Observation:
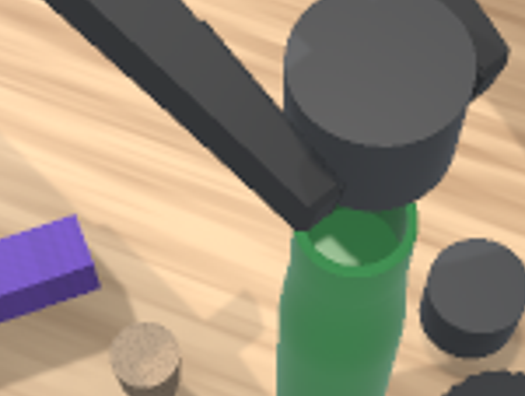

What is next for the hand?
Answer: It's lined up and straight, so push it straight on.
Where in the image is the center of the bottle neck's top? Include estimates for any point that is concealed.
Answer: [355, 218]
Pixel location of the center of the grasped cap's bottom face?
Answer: [369, 134]
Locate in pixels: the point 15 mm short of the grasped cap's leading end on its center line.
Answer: [376, 90]
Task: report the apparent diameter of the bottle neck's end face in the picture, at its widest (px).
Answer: 122
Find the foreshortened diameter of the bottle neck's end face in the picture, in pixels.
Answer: 109
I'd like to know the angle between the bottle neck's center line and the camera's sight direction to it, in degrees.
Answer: 27
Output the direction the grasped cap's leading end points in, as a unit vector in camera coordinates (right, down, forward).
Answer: [-0.01, 0.33, 0.94]
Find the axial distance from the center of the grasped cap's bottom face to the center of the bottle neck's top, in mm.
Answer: 35.5
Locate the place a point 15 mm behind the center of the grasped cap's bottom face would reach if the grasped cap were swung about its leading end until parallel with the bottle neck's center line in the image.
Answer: [376, 90]
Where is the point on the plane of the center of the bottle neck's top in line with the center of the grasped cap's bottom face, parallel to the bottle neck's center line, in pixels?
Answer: [356, 219]
